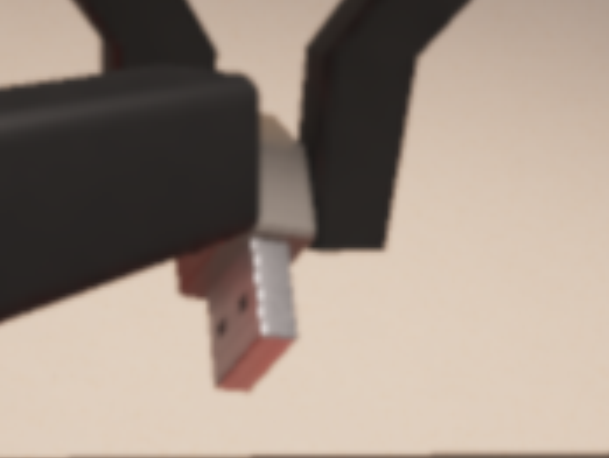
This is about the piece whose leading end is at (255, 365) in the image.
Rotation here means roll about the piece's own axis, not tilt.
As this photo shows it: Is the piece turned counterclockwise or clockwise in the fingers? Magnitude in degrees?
Clockwise, 12°
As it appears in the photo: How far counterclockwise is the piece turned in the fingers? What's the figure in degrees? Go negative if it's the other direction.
-12
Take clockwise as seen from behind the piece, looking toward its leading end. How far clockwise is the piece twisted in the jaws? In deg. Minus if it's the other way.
-12
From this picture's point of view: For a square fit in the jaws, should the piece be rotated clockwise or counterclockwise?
Counterclockwise
